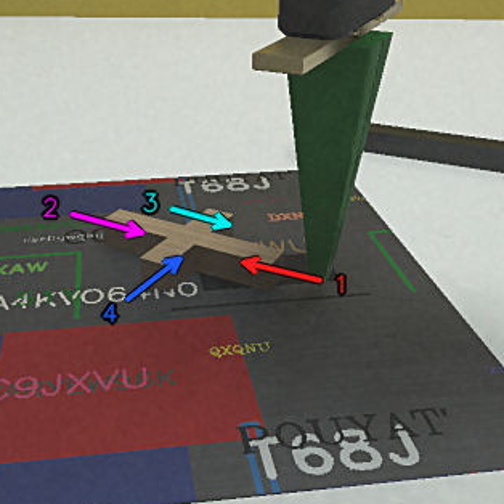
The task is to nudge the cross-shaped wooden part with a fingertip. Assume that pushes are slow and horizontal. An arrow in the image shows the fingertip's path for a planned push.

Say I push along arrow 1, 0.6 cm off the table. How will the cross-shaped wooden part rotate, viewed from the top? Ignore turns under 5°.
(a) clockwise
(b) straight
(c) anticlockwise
b
